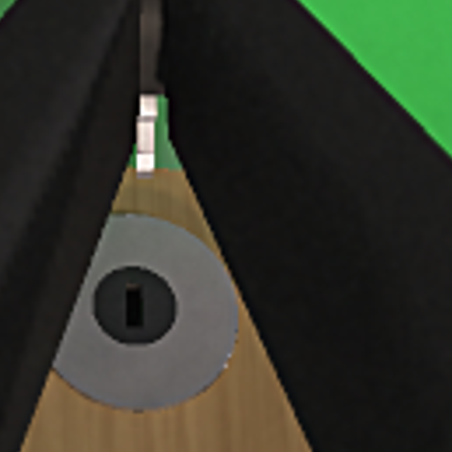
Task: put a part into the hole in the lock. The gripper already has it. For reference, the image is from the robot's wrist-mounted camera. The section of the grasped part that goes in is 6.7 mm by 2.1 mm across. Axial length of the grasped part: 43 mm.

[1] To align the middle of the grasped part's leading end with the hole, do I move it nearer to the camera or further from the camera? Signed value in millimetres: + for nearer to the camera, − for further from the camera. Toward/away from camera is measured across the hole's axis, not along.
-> -3
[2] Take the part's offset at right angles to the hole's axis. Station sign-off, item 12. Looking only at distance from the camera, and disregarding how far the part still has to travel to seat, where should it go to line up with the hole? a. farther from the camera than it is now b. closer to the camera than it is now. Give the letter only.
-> a
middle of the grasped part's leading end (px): (144,171)
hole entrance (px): (134,305)
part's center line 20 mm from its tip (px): (148,69)
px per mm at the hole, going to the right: 6.7
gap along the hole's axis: 36 mm
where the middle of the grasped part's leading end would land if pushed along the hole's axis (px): (131,321)
